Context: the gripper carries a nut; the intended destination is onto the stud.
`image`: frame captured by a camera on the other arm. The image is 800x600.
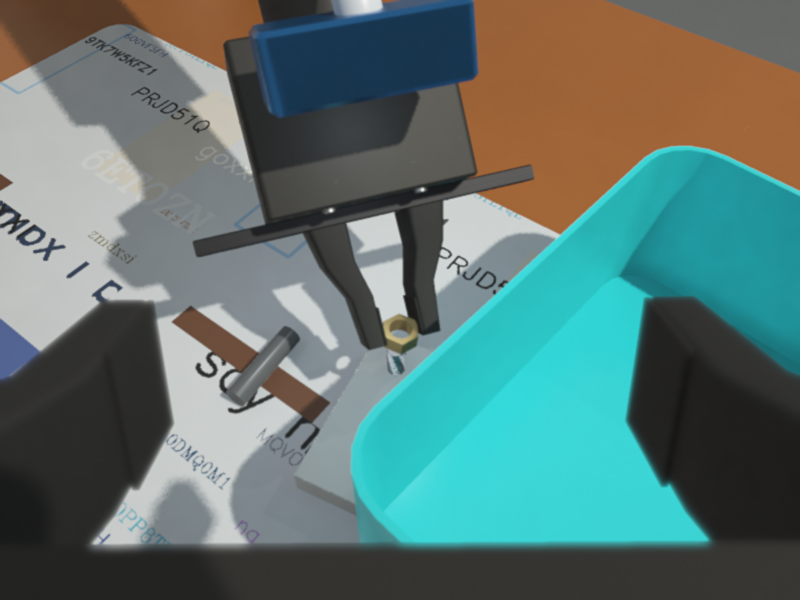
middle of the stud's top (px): [396, 348]
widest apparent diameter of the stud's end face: 19 px
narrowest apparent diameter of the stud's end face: 16 px
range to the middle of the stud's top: 26.9 cm
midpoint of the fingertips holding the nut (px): [399, 337]
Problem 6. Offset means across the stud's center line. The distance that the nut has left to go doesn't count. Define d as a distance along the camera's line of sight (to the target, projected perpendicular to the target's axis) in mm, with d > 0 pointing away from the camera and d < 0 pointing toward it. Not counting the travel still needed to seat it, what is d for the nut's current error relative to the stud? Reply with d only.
-2
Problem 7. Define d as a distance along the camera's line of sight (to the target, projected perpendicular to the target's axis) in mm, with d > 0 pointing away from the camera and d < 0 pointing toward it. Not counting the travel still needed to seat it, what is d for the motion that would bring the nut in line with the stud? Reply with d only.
2
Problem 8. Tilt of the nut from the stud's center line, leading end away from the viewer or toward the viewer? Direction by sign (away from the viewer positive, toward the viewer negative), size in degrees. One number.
-1
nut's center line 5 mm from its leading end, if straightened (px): [399, 331]
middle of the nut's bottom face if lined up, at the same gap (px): [396, 334]
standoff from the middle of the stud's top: 9 mm
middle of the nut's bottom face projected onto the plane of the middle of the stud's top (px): [399, 352]
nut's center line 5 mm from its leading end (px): [400, 331]
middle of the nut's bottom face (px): [399, 339]
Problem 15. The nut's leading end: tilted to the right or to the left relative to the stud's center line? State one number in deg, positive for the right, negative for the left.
-5
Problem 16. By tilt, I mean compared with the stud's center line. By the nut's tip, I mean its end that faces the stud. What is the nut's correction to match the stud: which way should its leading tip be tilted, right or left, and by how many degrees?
Right, 5 degrees
